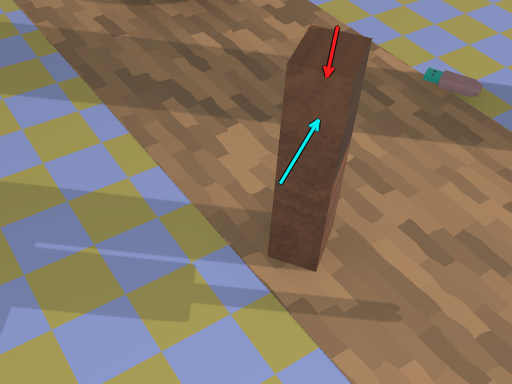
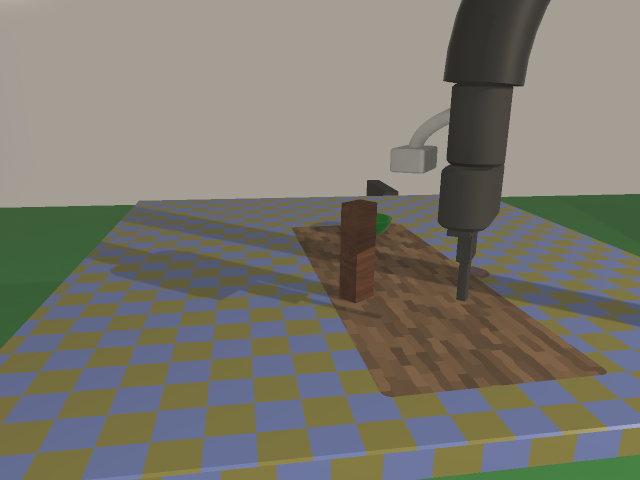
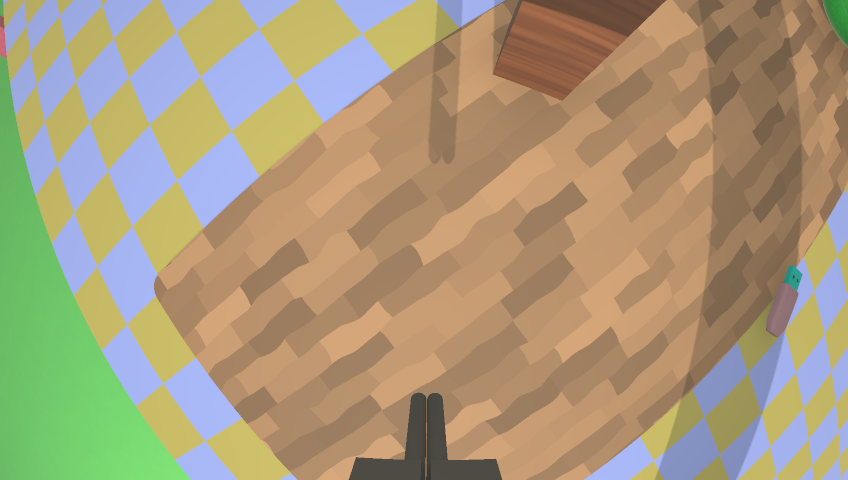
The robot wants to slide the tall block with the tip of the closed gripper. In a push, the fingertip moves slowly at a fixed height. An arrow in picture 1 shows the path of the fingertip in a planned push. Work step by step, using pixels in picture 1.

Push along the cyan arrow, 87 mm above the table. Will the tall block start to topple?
Center of mass: [313, 160]
Path: [280, 182] to [317, 120]
The push is 87 mm up, and the edge of the base is 17 mm past the center of mass.
Tipping takes table friction over about 0.2, and most tables have more.
Answer: Yes.
